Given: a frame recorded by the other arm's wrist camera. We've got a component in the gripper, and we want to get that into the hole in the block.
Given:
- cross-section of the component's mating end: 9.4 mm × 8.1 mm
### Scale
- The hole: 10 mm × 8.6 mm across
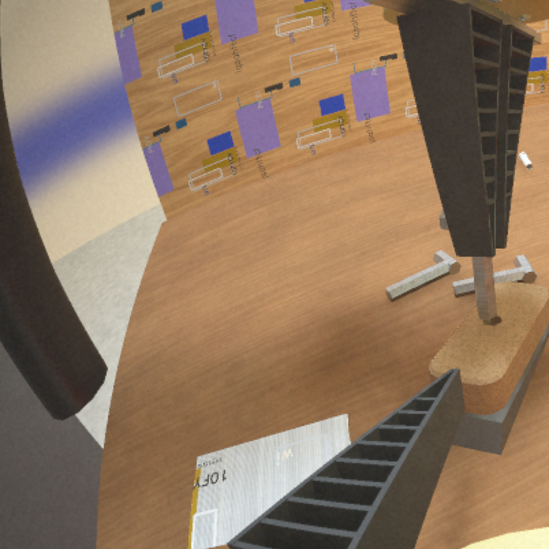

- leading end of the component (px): [487, 315]
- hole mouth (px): [492, 320]
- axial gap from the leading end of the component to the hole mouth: 6 mm
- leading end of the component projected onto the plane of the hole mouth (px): [488, 326]
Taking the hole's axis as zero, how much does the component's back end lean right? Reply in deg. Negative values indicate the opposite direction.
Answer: -2
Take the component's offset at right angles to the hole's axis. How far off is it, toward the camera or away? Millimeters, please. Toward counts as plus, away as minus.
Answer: +5 mm
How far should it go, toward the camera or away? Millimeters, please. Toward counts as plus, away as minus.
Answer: -5 mm
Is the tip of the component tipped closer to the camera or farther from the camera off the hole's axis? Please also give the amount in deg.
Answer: farther, 1°
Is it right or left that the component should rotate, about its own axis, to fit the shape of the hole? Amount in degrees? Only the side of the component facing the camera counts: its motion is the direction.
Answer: Unclear from this view: somewhere between 14° left and 17° right. A closer look or another angle would help.
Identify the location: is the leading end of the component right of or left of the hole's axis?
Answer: left
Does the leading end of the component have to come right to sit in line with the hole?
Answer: yes
